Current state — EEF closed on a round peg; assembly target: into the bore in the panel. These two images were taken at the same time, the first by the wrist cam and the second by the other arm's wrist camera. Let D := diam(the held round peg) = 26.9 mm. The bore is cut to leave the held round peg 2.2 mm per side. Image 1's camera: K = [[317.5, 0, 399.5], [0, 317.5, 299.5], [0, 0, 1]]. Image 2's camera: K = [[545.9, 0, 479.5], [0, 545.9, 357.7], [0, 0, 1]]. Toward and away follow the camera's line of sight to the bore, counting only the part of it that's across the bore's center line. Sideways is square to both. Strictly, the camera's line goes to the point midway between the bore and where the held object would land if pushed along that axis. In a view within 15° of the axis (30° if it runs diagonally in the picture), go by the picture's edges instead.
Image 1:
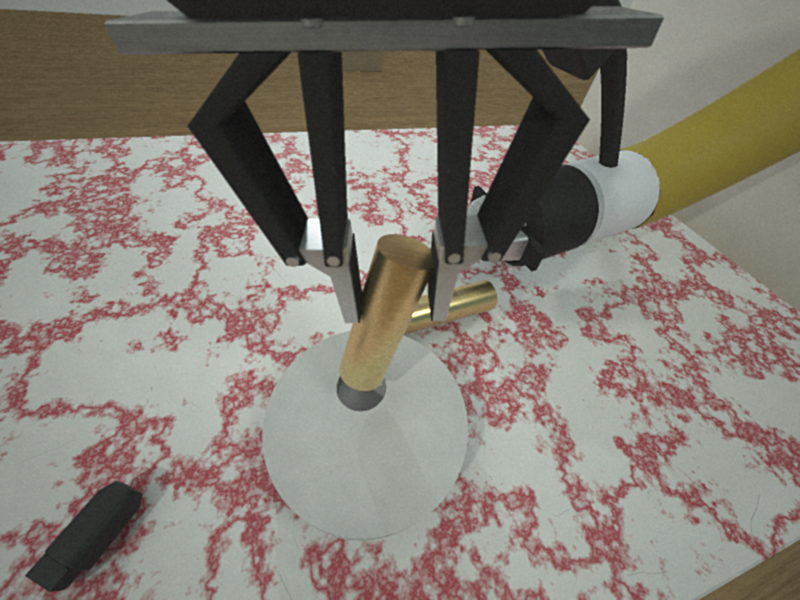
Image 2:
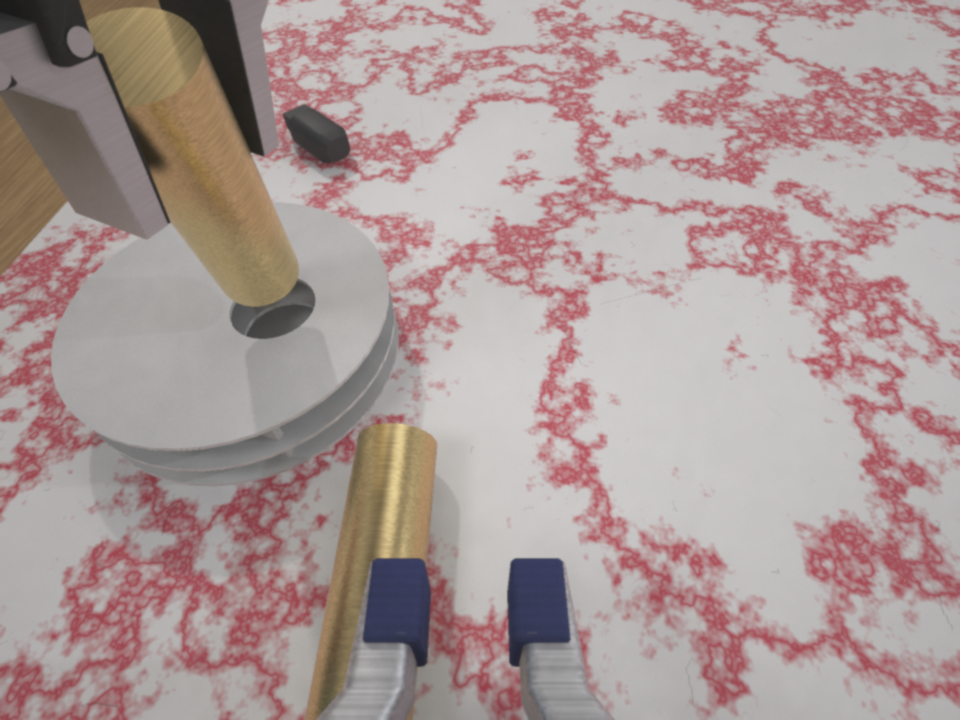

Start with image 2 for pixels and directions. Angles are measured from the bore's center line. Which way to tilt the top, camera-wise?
Away from the camera.

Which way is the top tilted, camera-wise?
Toward the camera.

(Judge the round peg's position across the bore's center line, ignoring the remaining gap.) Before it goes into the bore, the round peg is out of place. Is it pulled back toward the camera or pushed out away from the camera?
Pulled back

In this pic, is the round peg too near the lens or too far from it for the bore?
Too near
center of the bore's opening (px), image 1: (361, 386)
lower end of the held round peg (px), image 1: (362, 371)
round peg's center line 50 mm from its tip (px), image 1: (385, 309)
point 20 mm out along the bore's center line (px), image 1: (361, 372)
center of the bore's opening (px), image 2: (272, 306)
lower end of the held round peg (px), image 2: (258, 271)
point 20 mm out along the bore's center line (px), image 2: (253, 266)
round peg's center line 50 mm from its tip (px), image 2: (201, 173)
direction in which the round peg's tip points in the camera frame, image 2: [-0.08, 0.36, 0.93]
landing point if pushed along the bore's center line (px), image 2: (276, 307)
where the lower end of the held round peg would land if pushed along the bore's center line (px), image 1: (361, 384)
